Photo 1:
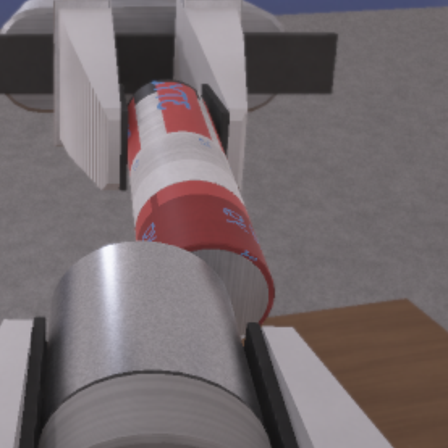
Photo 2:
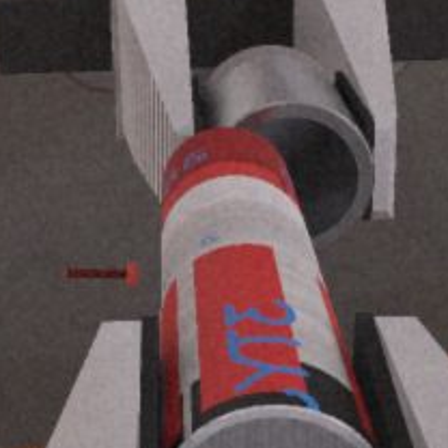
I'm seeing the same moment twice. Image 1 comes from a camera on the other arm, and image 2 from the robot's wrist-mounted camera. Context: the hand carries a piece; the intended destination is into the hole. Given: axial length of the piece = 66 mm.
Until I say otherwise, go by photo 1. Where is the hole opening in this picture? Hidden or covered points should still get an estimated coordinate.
x=139, y=314
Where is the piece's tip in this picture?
x=208, y=298
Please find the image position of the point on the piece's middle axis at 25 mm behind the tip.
x=187, y=208
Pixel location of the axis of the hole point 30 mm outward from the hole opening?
x=129, y=205
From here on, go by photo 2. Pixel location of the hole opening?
x=290, y=180
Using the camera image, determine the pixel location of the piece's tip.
x=225, y=185
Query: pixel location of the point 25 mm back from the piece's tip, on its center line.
x=237, y=267
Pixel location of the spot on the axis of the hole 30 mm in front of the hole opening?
x=322, y=279
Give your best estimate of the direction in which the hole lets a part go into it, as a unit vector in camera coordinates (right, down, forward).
[0.05, -0.29, 0.96]
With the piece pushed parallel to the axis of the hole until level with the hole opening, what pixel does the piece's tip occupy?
x=224, y=177
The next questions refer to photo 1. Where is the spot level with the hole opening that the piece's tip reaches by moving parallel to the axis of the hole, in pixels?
x=211, y=312
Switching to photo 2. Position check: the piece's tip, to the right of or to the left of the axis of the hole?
left
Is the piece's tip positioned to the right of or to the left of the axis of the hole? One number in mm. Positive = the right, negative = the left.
-9.3
